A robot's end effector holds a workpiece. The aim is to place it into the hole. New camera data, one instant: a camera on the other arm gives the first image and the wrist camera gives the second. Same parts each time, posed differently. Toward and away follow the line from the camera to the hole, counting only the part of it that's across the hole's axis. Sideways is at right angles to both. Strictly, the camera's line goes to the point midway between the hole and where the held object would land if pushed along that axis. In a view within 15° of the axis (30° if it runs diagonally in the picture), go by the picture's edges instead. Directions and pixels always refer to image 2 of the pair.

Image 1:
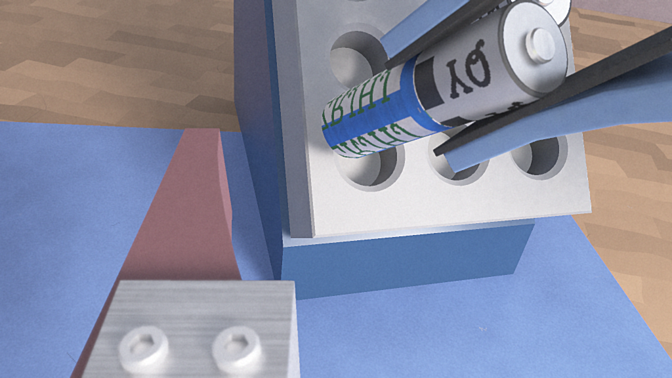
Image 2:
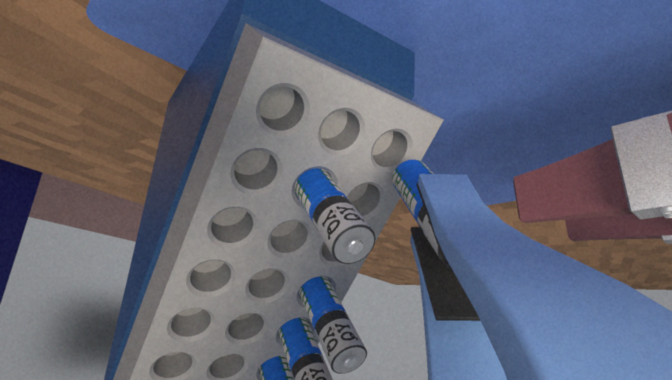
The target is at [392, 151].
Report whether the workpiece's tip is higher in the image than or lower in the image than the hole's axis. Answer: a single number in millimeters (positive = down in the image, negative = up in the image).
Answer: 2.9
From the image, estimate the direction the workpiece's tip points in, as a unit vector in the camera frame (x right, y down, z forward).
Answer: [-0.12, -0.40, 0.91]

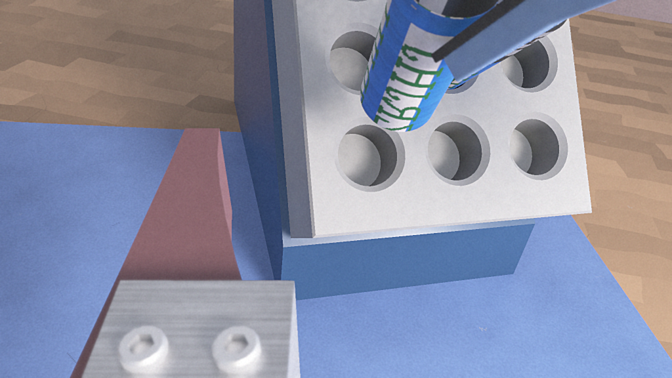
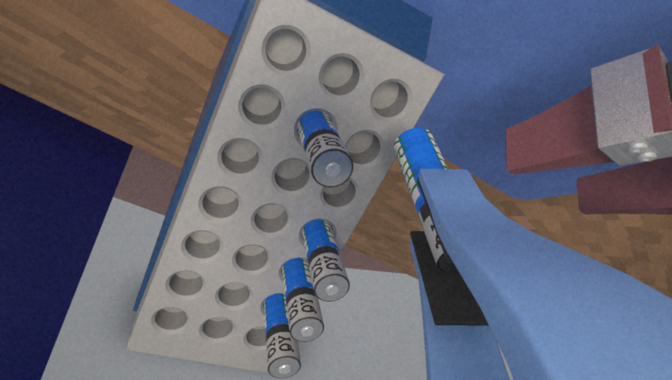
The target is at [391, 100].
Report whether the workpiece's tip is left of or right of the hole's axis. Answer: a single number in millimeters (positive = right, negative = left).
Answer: 0.0
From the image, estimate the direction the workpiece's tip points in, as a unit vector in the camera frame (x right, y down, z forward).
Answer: [-0.15, -0.72, 0.68]

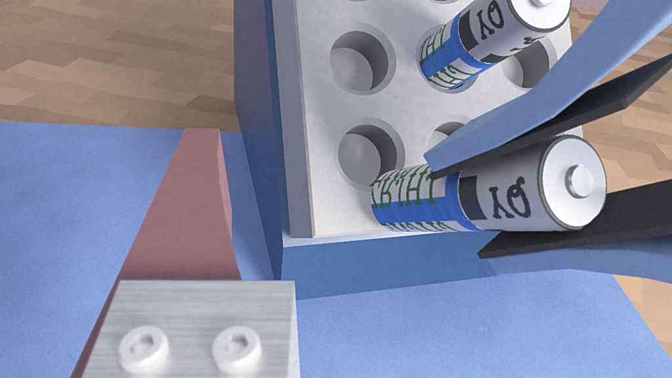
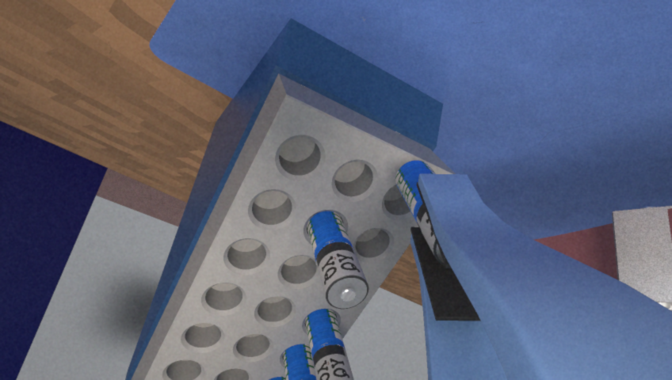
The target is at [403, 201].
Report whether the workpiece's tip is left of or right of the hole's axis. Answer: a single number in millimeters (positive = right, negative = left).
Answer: 8.7
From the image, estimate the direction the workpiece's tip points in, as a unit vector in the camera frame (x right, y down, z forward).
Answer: [-0.07, -0.40, 0.91]

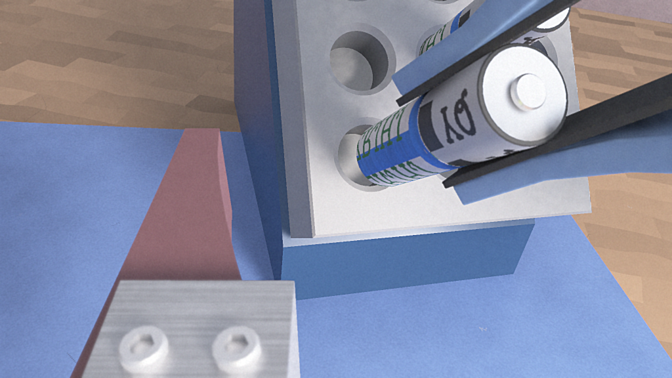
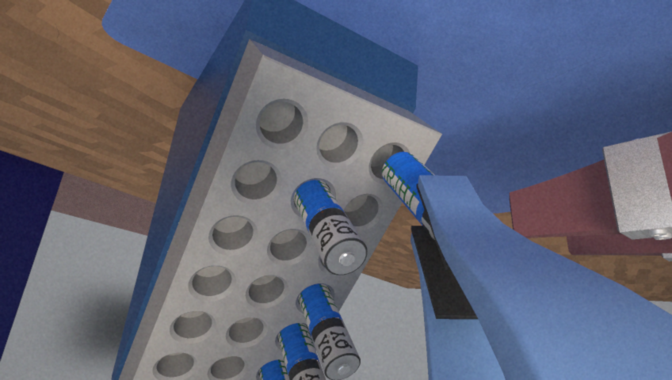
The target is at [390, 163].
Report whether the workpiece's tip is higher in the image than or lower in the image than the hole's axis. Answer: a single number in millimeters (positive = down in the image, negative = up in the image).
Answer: -1.1
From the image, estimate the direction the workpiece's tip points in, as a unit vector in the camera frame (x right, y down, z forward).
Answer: [-0.29, -0.48, 0.83]
